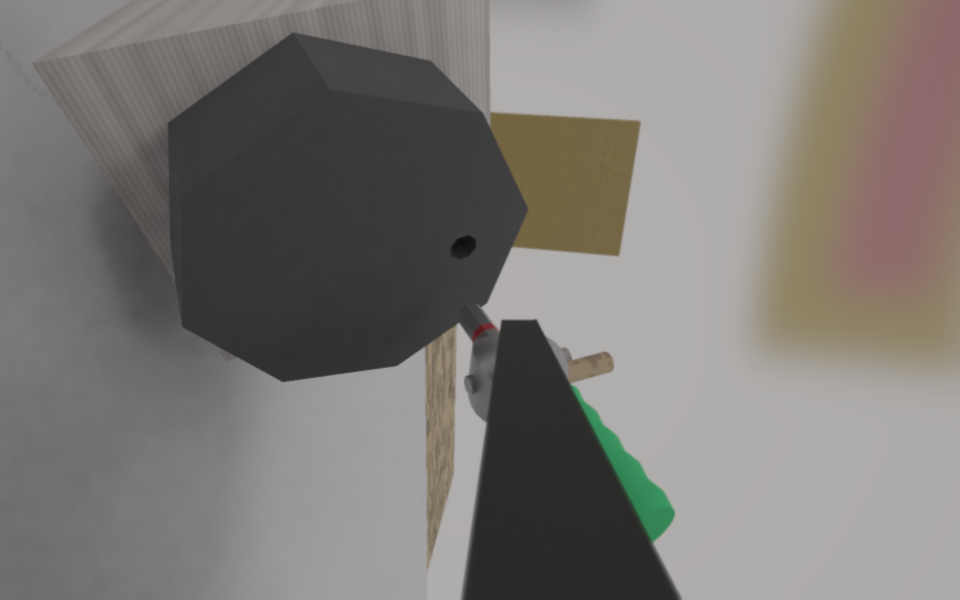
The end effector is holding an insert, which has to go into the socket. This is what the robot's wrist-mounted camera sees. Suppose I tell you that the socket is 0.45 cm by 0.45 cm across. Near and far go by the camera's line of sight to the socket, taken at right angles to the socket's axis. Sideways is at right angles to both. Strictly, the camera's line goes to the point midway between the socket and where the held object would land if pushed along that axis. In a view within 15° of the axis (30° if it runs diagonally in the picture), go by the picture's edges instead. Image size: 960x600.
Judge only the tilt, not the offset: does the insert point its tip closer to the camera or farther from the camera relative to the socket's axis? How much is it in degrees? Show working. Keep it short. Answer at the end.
Tip at [469, 313]
10 mm back along its center line: [497, 352]
If it were straight, that would be at [498, 358]
The difference has a component of 5.2 px closer to the camera
At about 3.57 px/mm, that's 5.2 / 3.57 = 1.5 mm
Its tail end leans asin(1.5 / 10) = 9° that way, so its tip points farther from the camera
=> farther, 9°
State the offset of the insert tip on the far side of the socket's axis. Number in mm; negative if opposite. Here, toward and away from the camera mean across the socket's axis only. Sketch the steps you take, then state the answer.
Tip at [469, 313], socket at [463, 247]
Gap along the axis ≈ 7.2 mm
Pushed straight in, it lands at [450, 284]
Its miss has a component of 23.2 px farther from the camera
Scale that way ≈ 4.09 px/mm
Offset = 23.2 / 4.09 = 5.7 mm
=> 5.7
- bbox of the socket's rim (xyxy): [450, 235, 476, 259]
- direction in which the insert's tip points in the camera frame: [-0.43, -0.55, 0.71]
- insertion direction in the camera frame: [-0.44, -0.66, 0.61]
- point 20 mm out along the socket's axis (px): [525, 335]
